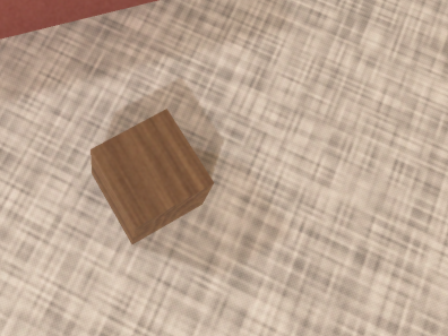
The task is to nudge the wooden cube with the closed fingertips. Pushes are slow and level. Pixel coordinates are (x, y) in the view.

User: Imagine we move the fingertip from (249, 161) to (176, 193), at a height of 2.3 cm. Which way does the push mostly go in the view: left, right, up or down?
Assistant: left

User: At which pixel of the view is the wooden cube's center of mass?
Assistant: (149, 178)

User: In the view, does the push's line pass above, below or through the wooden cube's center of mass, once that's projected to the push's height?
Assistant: Below it

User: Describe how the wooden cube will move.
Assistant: It slides, and turns clockwise by about 20° (seen from above).
